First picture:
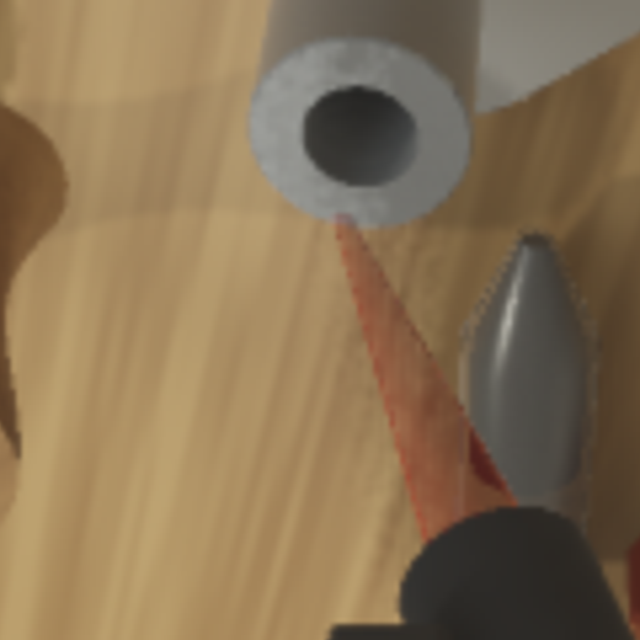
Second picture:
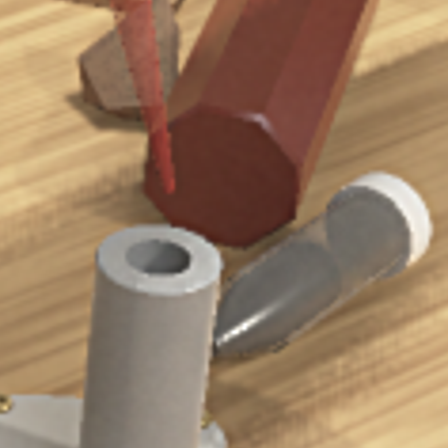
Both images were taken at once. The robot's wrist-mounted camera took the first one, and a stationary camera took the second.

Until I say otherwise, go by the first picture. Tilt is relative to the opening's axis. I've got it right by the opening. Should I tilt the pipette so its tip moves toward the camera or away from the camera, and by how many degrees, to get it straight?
Tip toward the camera, 5.1°

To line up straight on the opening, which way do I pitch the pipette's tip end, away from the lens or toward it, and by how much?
Toward the lens, 5.1°

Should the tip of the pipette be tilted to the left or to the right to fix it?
The tip should be tilted to the right.
